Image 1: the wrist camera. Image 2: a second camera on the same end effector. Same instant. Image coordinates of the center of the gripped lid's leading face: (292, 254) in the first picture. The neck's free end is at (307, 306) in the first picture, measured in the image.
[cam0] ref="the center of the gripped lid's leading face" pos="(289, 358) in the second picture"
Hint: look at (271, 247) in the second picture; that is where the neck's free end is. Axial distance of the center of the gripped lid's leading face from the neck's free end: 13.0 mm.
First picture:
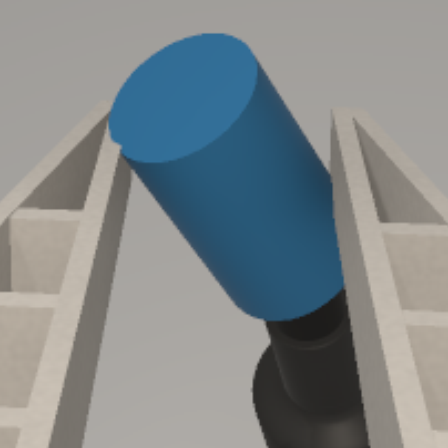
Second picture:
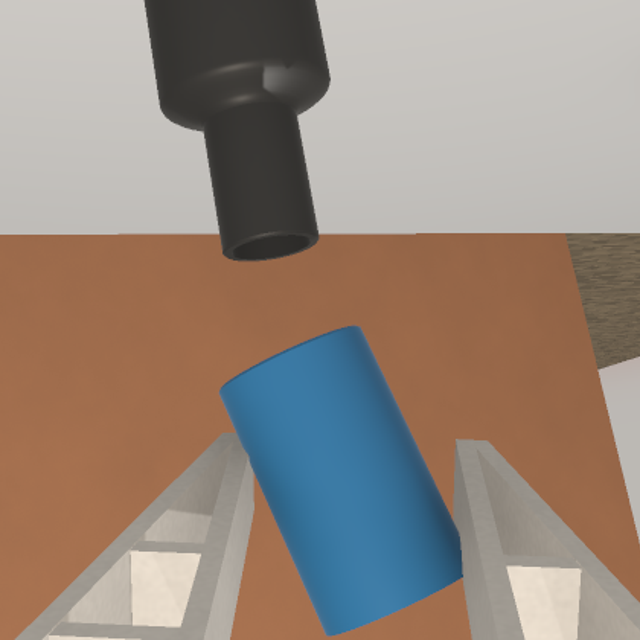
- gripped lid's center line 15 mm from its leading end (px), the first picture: (234, 171)
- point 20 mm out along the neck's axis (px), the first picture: (281, 205)
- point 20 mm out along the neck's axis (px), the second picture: (301, 424)
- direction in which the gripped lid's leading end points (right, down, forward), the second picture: [-0.41, -0.88, 0.23]
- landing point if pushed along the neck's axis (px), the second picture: (269, 244)
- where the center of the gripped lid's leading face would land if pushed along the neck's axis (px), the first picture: (309, 318)
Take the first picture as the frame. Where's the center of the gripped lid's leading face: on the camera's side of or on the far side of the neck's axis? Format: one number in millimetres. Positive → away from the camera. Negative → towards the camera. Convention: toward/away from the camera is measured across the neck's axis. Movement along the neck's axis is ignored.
-1.5
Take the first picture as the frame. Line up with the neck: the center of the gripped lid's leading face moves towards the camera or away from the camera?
away
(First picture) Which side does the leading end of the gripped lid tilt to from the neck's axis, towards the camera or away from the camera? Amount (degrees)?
6° towards
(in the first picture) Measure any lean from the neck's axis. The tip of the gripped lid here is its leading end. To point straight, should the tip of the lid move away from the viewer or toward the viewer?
away
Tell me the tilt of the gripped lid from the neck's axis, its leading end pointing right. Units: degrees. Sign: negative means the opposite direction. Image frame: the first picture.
14
